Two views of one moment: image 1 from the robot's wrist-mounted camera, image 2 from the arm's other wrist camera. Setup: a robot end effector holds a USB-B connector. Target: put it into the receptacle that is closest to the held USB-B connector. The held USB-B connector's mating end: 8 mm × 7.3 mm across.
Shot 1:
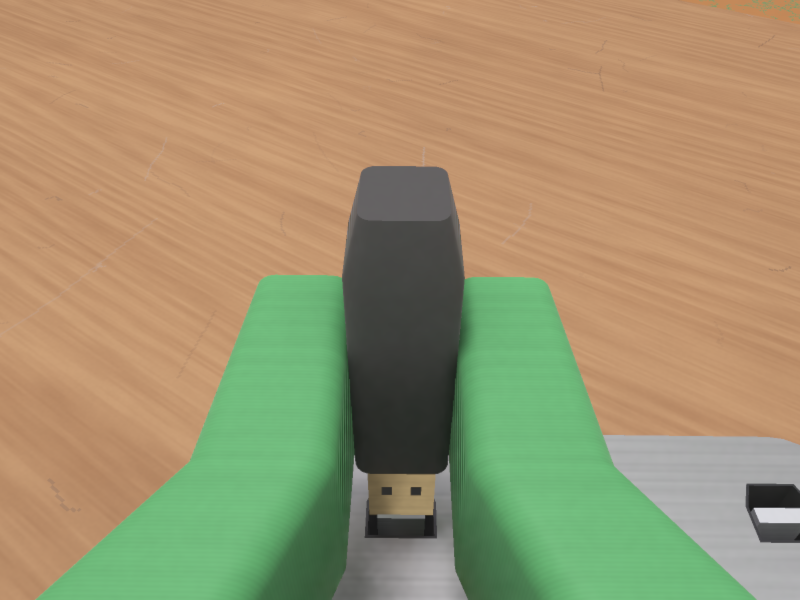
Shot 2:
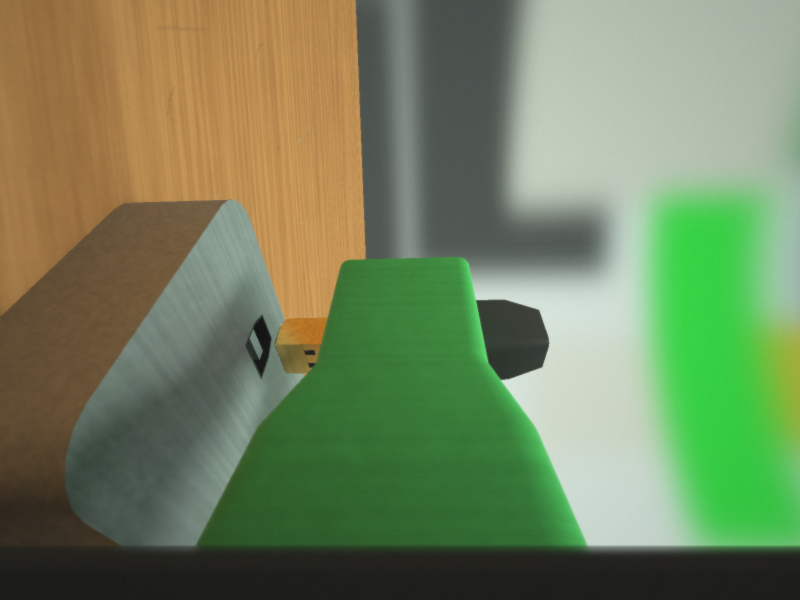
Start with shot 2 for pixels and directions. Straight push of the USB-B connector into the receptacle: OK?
Yes. It's lined up and straight, so push it straight in.
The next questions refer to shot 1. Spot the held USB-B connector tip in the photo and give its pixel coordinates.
(401, 490)
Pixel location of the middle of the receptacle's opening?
(401, 507)
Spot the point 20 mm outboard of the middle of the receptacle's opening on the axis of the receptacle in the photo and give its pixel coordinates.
(402, 416)
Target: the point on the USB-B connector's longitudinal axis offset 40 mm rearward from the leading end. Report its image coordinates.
(403, 247)
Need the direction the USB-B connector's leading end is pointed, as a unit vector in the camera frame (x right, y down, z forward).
[0.00, 0.74, 0.67]
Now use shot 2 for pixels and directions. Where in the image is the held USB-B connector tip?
(284, 343)
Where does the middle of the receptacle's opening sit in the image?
(260, 344)
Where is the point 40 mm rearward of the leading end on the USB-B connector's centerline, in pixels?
(506, 339)
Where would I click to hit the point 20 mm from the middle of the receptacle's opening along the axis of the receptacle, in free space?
(370, 342)
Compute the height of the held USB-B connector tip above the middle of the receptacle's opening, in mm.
4.4 mm
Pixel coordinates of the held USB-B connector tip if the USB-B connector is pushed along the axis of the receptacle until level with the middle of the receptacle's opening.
(260, 344)
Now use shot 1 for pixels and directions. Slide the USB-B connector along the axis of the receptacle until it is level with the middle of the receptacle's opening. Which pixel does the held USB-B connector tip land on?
(401, 507)
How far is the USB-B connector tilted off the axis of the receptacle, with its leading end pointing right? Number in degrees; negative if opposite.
0.0
